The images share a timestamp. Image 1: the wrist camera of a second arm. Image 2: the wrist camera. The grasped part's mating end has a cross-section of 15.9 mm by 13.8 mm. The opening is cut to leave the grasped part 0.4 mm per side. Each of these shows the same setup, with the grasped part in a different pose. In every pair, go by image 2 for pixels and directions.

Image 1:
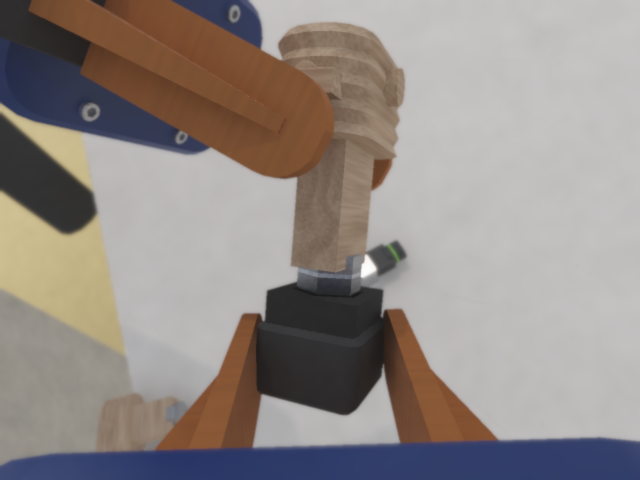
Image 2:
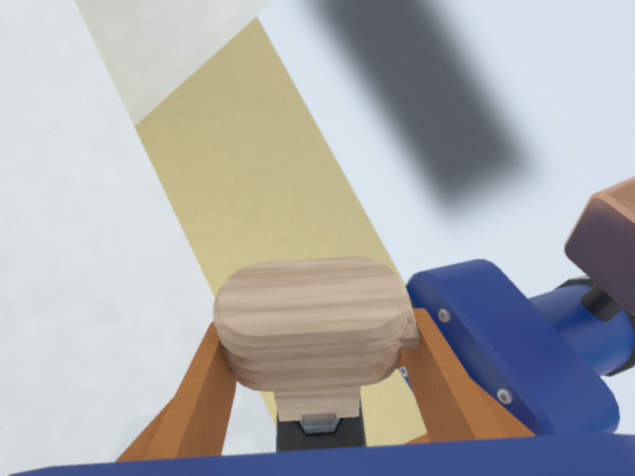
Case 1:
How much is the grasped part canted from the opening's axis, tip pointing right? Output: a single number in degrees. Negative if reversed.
0

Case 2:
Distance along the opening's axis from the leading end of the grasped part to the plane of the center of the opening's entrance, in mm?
0.1 mm

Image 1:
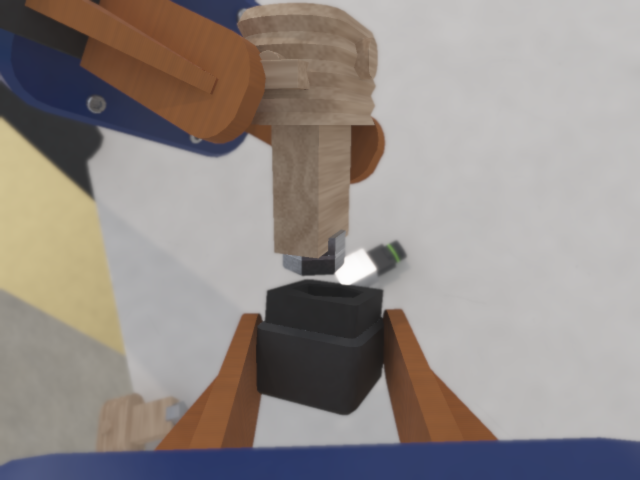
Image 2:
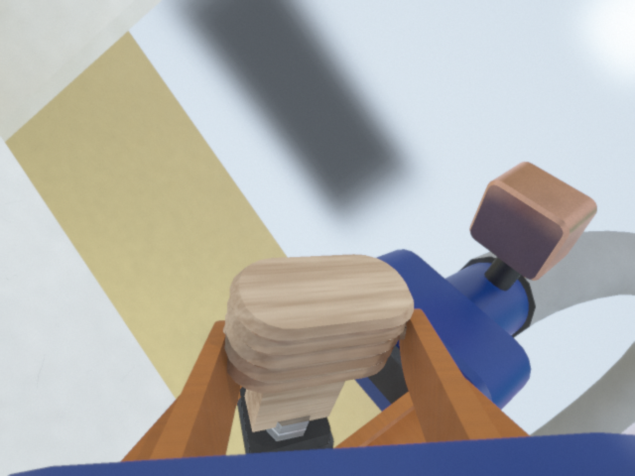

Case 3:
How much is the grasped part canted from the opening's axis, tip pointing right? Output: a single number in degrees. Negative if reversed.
-11

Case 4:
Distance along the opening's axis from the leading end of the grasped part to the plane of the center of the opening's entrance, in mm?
5.0 mm

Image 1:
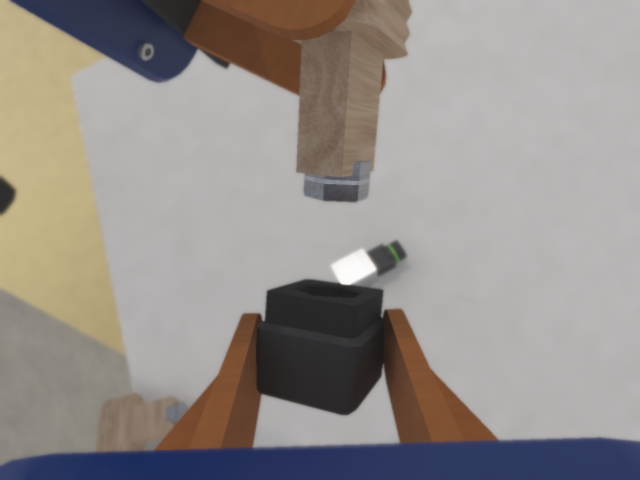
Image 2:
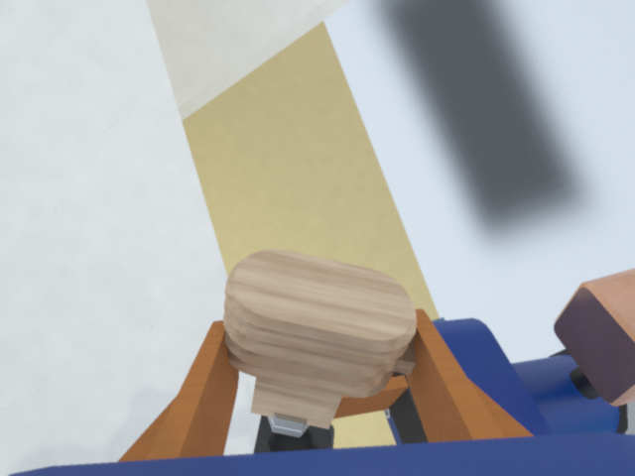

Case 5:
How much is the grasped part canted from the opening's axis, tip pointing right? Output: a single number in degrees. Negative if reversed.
-10

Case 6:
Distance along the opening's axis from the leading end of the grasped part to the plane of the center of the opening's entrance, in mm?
22.7 mm

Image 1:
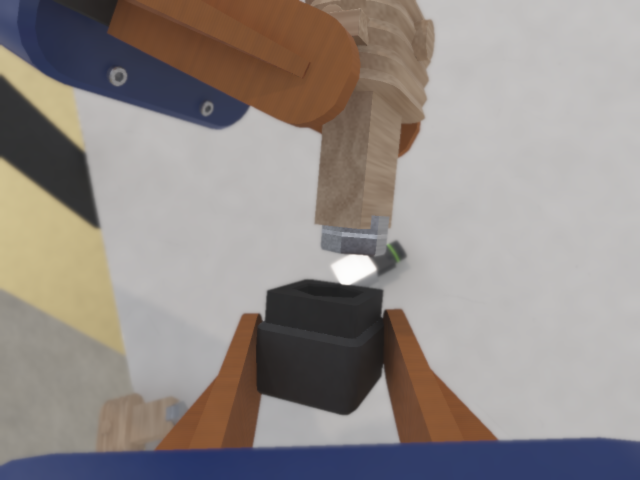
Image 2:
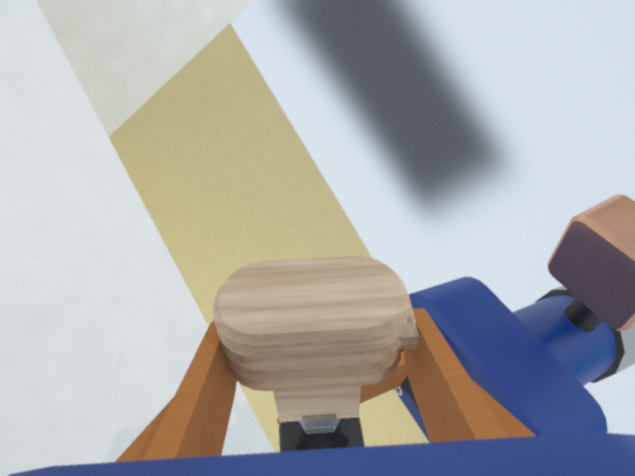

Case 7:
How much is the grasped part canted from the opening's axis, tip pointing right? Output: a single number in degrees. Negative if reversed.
0

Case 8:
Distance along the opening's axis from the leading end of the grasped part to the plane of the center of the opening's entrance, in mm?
10.0 mm

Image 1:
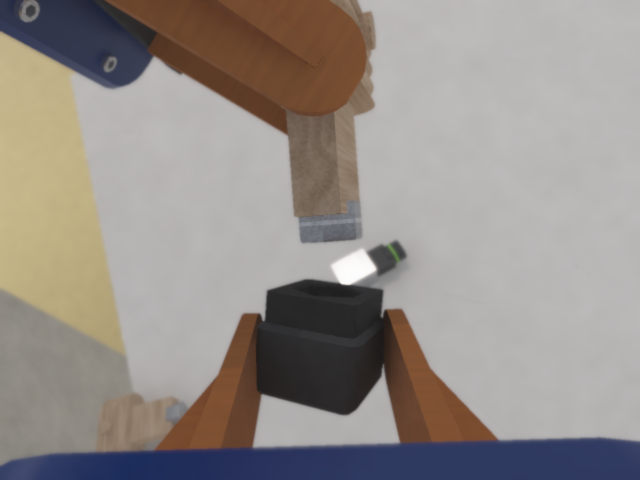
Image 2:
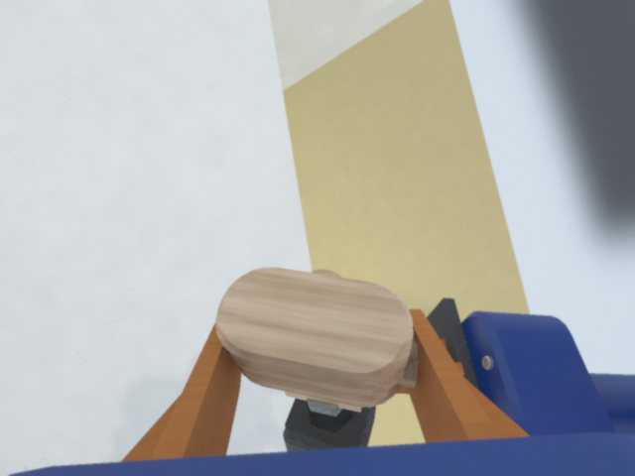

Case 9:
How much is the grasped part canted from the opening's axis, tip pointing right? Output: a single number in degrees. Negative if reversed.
3

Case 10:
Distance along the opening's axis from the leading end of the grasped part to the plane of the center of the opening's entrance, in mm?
12.1 mm
